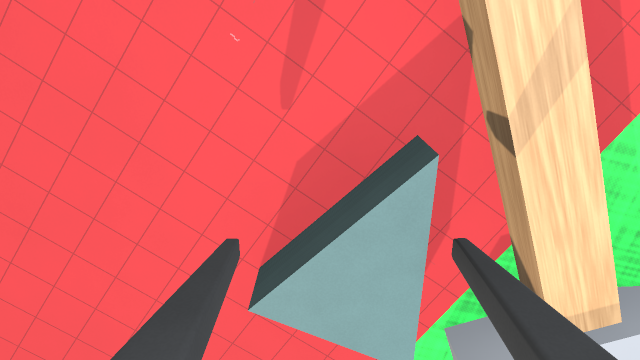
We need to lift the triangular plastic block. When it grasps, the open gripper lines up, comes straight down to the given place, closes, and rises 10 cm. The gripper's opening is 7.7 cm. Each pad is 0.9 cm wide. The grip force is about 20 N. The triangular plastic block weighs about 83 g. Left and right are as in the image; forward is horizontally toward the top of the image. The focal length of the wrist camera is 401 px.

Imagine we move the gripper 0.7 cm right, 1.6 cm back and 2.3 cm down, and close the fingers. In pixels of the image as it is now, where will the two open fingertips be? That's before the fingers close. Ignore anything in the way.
(267, 254) and (447, 254)

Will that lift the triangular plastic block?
Yes.

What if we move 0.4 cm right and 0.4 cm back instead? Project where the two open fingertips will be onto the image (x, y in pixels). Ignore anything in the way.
(250, 257) and (461, 257)
